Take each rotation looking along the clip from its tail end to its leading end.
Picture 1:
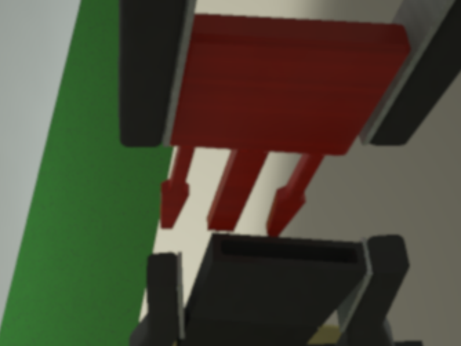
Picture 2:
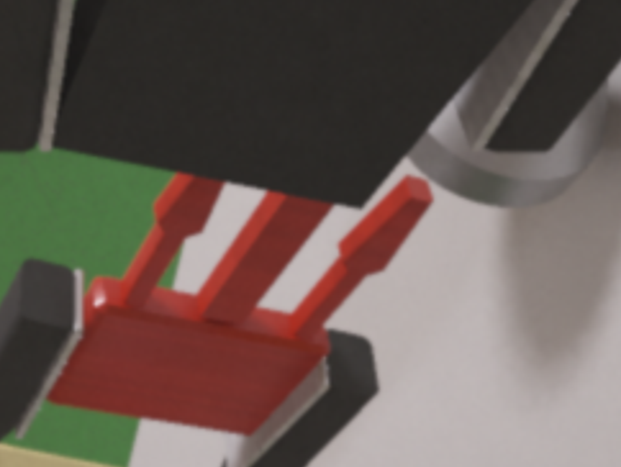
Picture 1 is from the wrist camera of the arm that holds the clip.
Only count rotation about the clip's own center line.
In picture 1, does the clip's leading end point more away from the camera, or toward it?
Away

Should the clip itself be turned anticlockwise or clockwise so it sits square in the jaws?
Anticlockwise

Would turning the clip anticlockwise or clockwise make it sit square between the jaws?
Anticlockwise
